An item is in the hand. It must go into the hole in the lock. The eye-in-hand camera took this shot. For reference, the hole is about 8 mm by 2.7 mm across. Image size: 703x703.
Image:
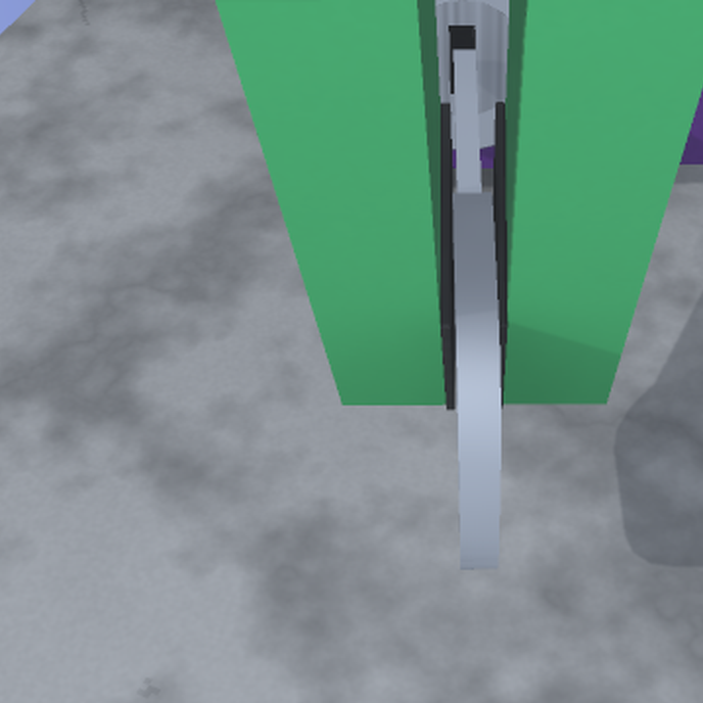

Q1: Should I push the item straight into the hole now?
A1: Yes. It's lined up and straight, so slide it straight in.
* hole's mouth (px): (462, 60)
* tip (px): (464, 65)
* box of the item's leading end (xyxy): [453, 55, 474, 75]
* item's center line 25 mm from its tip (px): (469, 224)
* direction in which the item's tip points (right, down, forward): [-0.02, -0.82, 0.57]
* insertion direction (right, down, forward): [-0.02, -0.83, 0.56]
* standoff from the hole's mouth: 0.11 cm
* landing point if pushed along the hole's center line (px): (464, 59)
